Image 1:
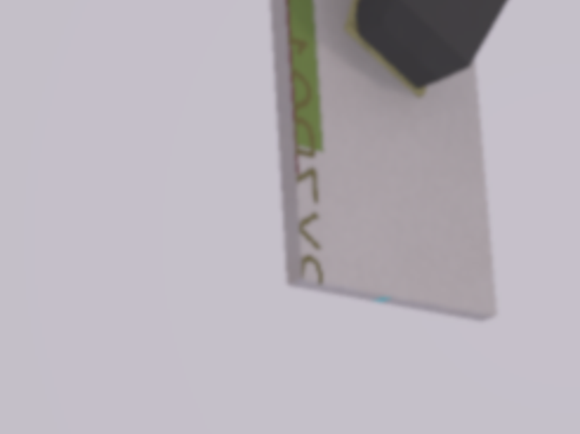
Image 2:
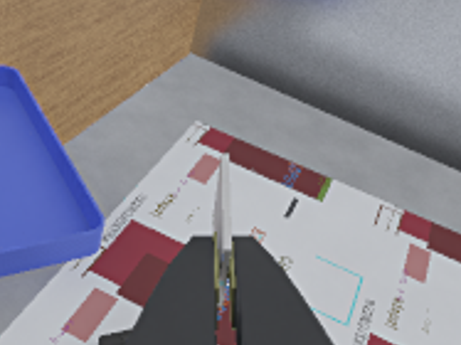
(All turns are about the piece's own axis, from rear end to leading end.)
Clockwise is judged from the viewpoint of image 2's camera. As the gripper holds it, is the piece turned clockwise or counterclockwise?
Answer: Clockwise
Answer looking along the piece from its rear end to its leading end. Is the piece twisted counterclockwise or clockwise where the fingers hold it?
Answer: Clockwise
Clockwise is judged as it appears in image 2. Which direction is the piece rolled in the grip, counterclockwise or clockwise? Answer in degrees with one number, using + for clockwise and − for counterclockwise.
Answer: 5
